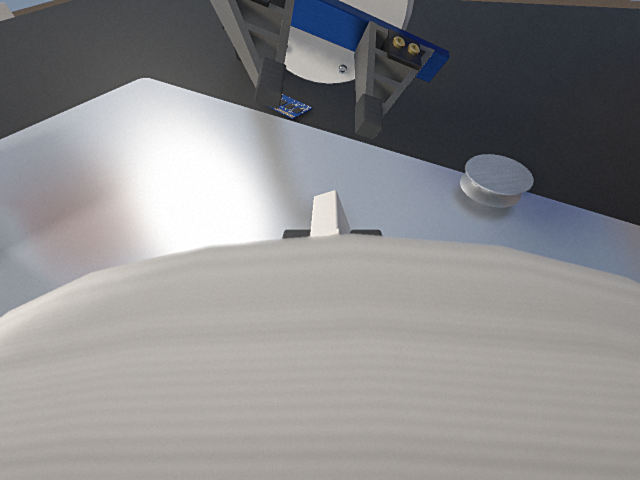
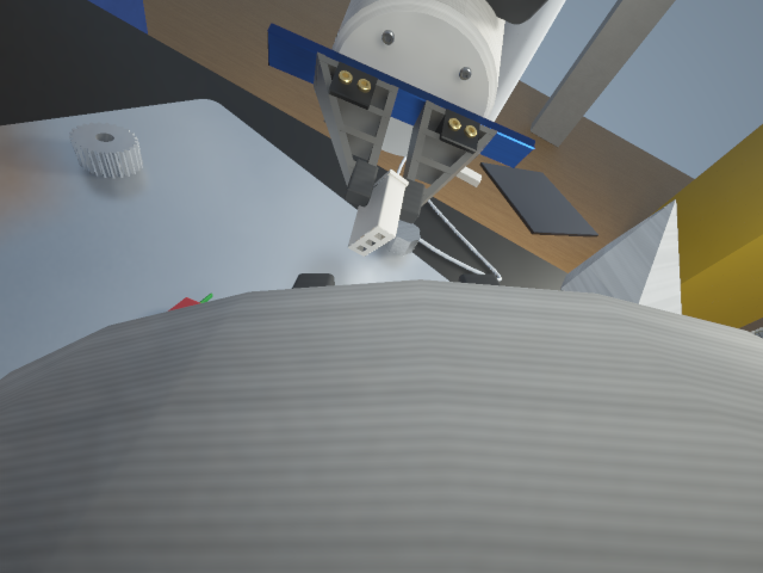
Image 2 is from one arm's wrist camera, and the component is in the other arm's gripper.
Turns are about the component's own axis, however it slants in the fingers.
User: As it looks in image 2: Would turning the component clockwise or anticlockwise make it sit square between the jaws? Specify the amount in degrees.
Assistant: 19° anticlockwise
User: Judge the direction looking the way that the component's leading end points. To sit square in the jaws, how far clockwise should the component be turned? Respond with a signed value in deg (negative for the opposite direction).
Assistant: 19
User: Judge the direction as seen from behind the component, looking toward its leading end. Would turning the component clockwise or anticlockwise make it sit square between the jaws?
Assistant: clockwise
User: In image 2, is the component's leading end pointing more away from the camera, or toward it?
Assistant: toward
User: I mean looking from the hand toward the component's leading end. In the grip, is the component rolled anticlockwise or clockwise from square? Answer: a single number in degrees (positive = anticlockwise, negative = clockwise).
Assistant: 19
